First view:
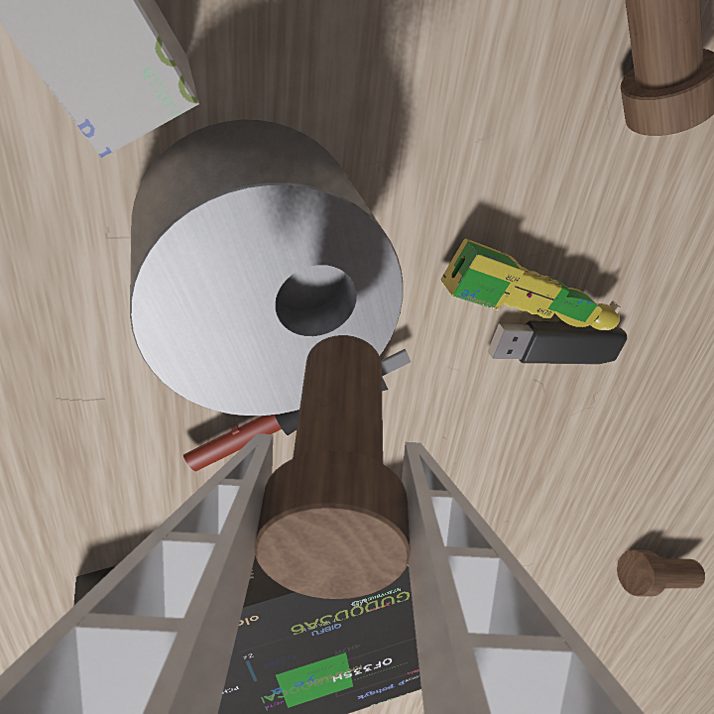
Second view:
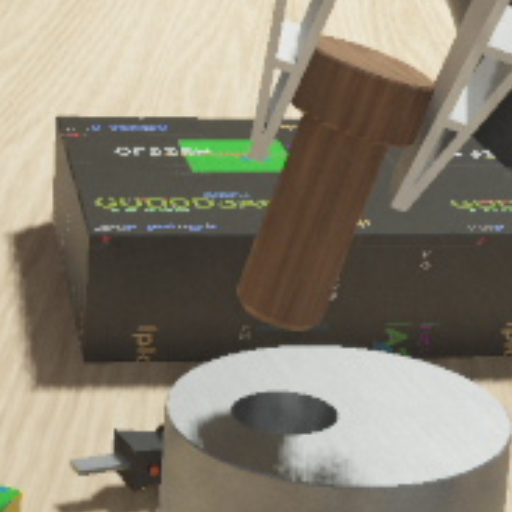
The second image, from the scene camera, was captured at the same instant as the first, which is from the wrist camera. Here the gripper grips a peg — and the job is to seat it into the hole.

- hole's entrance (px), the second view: (284, 412)
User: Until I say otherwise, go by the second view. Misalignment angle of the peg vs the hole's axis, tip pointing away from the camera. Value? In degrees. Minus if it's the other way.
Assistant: -1
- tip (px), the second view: (275, 313)
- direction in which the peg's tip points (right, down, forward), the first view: [0.02, -0.60, 0.80]
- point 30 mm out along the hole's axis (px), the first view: (350, 385)
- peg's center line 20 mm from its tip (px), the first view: (340, 426)
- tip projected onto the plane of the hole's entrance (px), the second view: (269, 400)
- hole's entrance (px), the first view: (316, 302)
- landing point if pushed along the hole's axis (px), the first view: (326, 319)
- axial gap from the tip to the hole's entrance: 16 mm
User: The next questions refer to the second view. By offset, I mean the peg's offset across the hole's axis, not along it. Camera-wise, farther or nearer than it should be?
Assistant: Farther
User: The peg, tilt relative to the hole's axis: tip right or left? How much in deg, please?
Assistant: 17° left
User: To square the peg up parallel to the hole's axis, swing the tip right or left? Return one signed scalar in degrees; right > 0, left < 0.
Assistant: 17
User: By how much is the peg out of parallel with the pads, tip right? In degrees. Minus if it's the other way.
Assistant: 0
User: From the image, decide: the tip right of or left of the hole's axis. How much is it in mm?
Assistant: 3 mm left
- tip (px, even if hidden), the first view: (344, 361)
